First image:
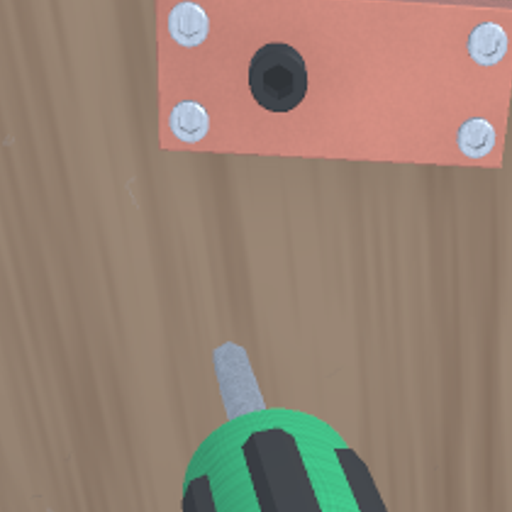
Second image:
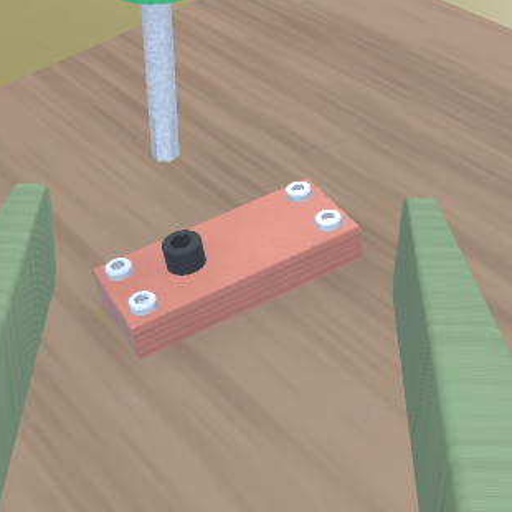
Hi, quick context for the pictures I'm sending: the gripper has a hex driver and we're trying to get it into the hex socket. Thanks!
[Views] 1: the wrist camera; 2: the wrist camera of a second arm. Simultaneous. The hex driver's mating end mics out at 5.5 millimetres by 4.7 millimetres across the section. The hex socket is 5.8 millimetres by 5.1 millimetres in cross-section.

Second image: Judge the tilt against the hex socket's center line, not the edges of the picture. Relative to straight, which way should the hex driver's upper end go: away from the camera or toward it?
Its upper end should go toward the camera.

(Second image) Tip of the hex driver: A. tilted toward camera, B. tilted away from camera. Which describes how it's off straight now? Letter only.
A

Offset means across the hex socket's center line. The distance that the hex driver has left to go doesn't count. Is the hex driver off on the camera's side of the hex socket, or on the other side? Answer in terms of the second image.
the camera's side

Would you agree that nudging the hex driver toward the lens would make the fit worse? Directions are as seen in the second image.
Yes

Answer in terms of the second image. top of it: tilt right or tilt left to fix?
left

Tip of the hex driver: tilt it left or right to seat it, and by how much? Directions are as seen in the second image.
Right by 8°

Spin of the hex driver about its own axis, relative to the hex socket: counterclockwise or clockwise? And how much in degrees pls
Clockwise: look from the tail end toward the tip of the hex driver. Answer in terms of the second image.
counterclockwise, 2 degrees

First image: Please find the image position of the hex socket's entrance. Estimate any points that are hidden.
(278, 82)

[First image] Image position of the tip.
(229, 356)

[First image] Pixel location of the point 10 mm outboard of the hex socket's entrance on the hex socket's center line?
(279, 96)

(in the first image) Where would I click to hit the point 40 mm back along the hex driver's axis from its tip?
(272, 493)

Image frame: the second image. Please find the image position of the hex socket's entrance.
(181, 241)

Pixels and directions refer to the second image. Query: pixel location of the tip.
(165, 156)

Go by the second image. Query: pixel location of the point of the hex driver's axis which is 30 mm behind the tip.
(156, 15)

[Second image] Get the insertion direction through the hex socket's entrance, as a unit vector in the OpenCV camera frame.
[0.15, 0.80, 0.58]

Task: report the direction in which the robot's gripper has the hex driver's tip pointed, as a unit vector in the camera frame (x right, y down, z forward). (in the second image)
[0.01, 0.85, 0.53]

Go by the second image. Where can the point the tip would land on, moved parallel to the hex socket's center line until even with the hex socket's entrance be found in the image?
(205, 321)

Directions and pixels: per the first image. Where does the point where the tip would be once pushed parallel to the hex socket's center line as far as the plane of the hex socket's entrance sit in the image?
(232, 254)

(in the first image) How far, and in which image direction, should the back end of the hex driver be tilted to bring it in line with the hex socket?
9° to the left

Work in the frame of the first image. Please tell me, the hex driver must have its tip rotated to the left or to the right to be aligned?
To the right.
